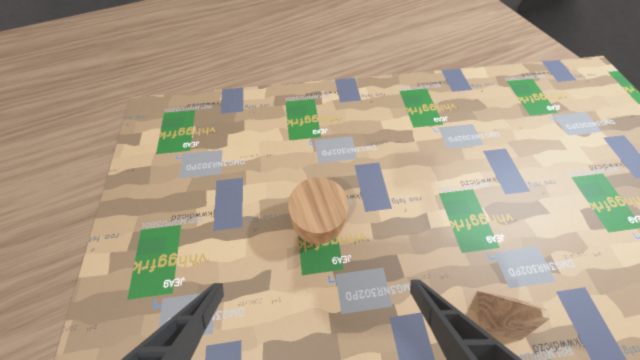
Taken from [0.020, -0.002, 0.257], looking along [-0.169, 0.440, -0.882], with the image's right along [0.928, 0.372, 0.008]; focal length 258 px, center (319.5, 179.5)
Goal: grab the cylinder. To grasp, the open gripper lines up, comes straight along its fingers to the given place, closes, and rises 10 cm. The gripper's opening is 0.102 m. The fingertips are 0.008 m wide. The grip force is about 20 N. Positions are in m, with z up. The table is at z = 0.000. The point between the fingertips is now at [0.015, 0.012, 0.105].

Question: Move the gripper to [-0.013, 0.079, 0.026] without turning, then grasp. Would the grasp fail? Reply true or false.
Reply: false

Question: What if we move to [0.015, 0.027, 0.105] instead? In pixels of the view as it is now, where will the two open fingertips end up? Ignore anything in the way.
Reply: [238, 261] and [416, 258]

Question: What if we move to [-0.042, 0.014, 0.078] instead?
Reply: [165, 256] and [316, 253]

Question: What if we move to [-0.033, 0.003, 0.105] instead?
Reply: [141, 270] and [322, 266]
